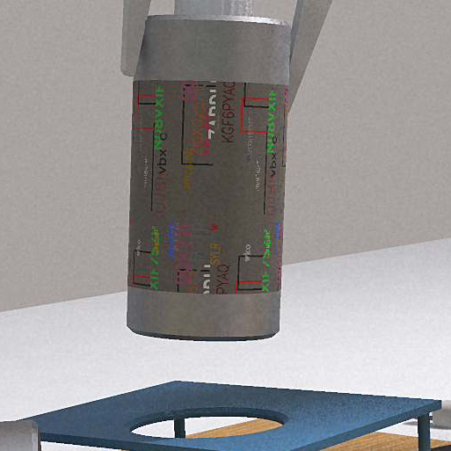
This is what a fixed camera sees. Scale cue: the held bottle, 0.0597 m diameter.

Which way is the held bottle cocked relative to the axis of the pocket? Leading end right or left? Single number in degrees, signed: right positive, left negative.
-4

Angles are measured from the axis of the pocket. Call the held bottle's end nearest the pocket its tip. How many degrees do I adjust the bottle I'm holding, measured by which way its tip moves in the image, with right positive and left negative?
4°

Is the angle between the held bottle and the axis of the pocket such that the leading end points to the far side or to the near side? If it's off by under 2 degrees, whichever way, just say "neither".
neither
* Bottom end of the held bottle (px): (202, 332)
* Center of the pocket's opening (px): (206, 421)
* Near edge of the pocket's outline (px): (207, 436)
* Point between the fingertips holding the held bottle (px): (205, 95)
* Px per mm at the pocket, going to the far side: 0.5
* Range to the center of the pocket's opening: 66.1 cm
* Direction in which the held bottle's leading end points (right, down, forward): [-0.03, 0.99, 0.12]
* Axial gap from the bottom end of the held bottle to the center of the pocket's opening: 35.4 mm
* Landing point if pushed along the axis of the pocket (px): (206, 421)
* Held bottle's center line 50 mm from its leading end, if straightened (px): (196, 204)
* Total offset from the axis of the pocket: 0.1 mm
